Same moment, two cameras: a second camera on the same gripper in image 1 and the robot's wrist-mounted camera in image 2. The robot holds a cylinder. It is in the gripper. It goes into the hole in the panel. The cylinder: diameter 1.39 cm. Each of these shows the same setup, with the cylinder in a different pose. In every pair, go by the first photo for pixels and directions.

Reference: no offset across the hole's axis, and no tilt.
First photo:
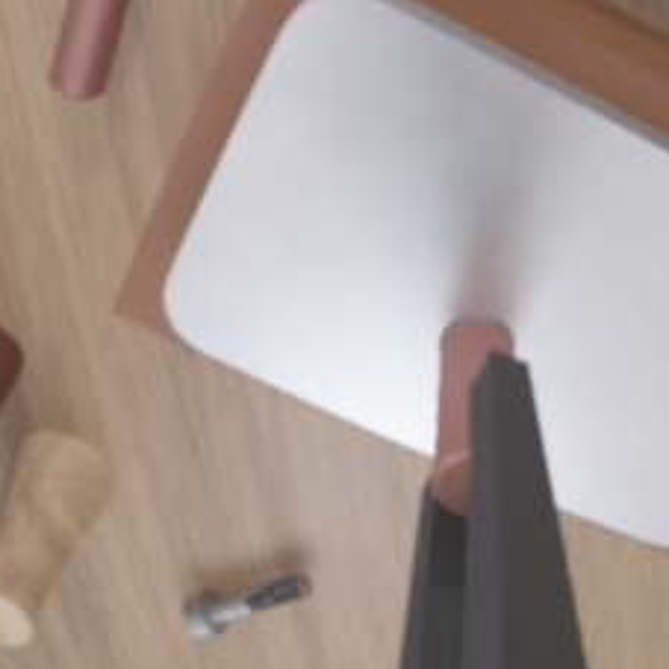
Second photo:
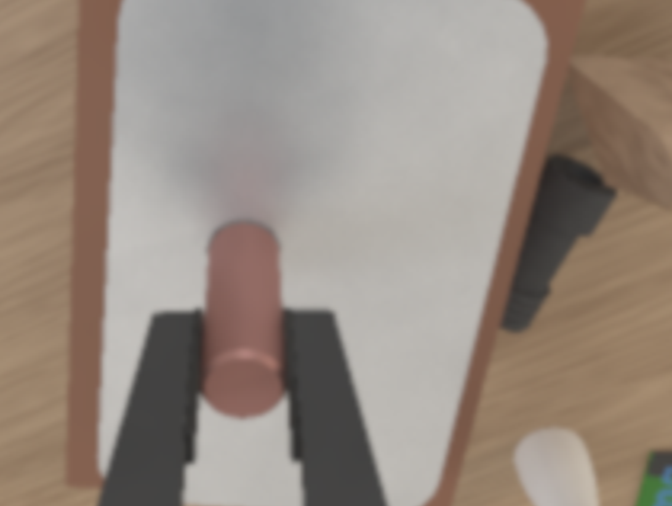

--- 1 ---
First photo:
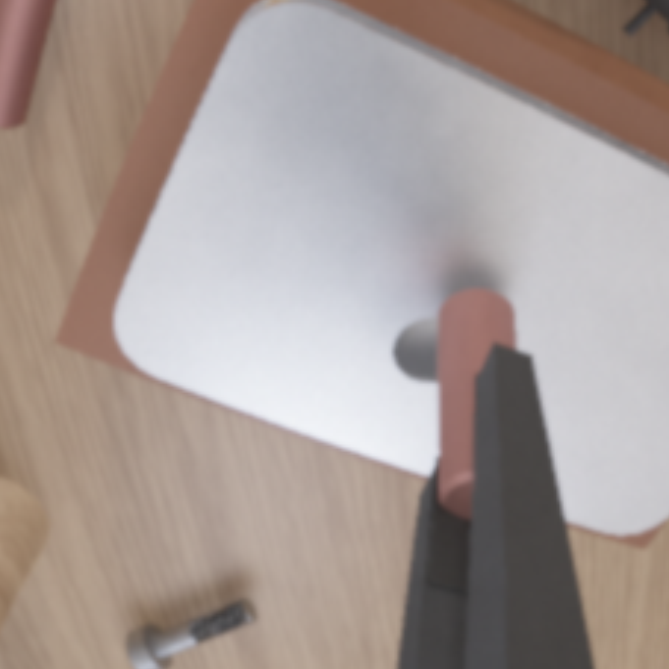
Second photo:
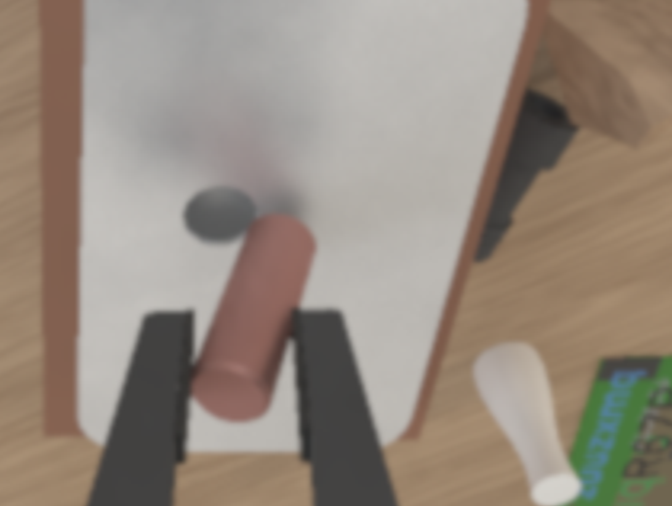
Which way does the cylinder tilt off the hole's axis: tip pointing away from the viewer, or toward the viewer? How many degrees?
16 degrees toward

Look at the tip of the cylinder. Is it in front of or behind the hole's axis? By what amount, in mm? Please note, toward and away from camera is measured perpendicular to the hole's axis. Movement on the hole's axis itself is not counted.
7.5 mm in front

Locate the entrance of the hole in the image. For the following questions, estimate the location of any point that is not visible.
(431, 351)

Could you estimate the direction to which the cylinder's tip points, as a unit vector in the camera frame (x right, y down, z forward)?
[-0.04, -0.67, 0.74]

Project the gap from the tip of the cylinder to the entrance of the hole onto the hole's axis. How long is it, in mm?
3.2 mm

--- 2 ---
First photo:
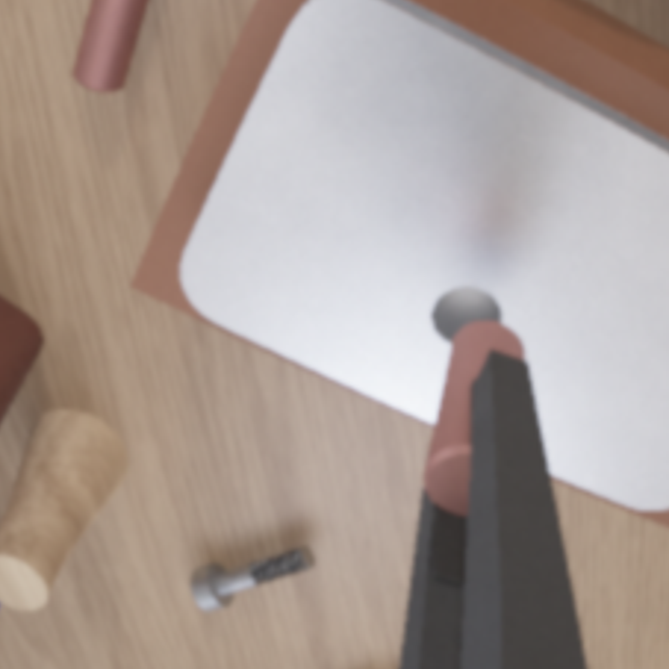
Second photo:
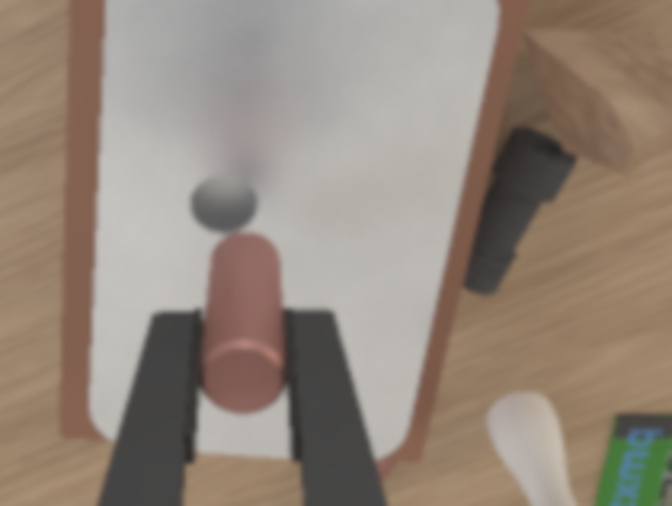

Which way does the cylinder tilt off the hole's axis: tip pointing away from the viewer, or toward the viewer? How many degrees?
1 degree away

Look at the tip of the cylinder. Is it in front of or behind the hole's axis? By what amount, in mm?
3.1 mm in front

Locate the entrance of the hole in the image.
(466, 317)

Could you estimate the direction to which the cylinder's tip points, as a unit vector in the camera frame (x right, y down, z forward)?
[0.08, -0.41, 0.91]

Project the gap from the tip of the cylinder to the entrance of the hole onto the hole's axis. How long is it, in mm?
17.3 mm

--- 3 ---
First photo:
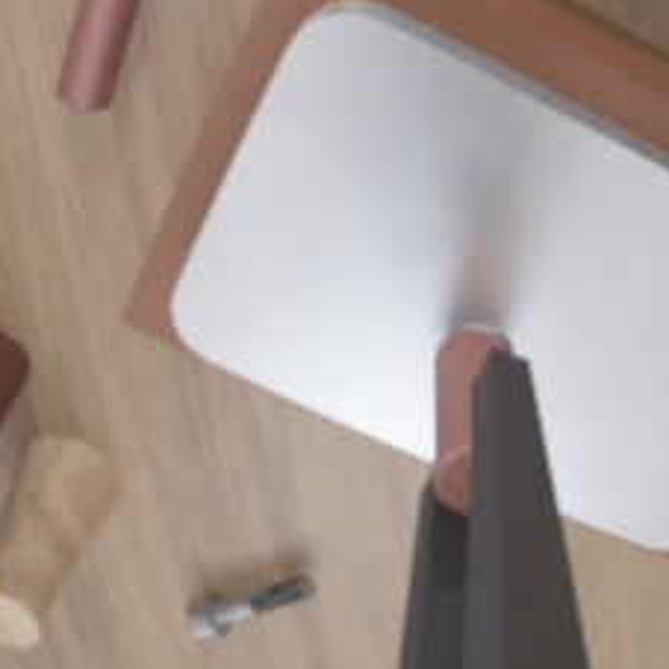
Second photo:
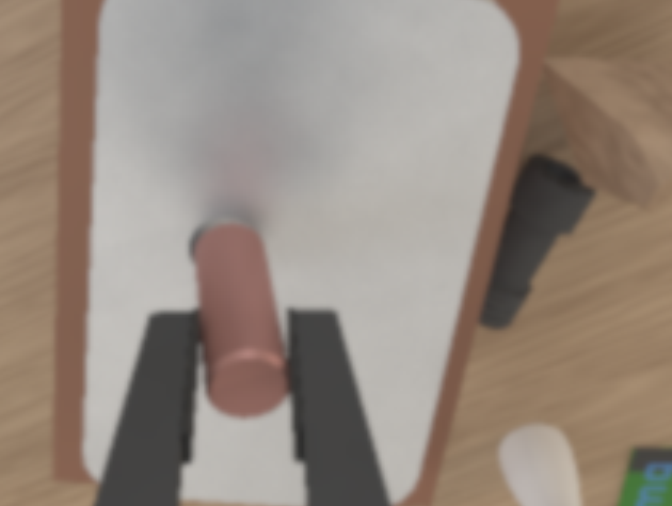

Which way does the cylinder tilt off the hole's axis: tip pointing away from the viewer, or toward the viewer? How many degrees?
5 degrees away

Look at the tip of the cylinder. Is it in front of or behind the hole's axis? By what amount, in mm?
1.6 mm in front

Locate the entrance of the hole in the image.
(476, 356)

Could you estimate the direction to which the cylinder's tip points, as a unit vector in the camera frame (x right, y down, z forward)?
[-0.05, -0.36, 0.93]

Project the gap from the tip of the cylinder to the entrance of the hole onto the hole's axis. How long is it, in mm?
3.5 mm
